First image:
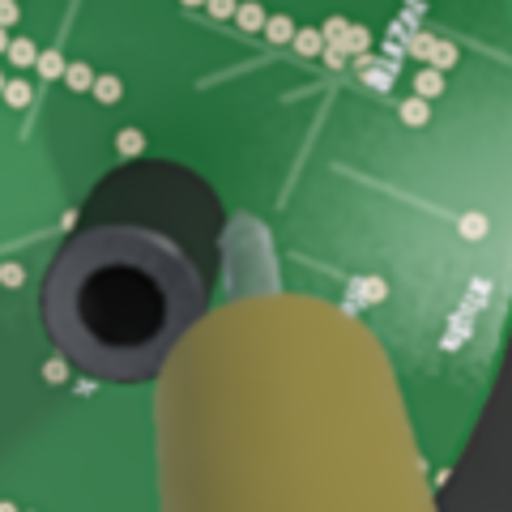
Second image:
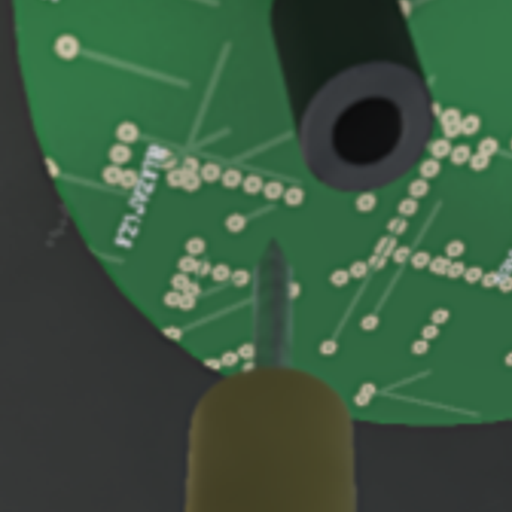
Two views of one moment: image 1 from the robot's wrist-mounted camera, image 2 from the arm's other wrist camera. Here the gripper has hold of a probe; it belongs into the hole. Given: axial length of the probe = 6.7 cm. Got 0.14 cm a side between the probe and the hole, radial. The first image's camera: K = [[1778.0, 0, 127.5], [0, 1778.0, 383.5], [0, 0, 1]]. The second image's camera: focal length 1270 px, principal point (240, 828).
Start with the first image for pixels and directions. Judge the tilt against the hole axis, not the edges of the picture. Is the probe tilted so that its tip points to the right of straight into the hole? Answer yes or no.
no
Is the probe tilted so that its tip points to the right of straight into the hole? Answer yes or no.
no
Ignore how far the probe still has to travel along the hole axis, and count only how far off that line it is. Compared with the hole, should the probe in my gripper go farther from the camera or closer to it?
It should go farther from the camera.
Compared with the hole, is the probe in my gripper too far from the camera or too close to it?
It's too close to the camera.
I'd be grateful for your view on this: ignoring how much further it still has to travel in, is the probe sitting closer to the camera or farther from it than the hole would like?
closer
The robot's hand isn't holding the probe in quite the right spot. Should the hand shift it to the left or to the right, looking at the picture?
It should shift it to the left.
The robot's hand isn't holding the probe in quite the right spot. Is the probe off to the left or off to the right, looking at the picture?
It's off to the right.
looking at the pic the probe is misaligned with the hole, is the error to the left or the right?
to the right
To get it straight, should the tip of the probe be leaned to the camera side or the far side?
Lean it 2° to the far side.
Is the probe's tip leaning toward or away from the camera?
It's leaning toward the camera.
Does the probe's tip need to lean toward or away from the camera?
It needs to lean away from the camera.
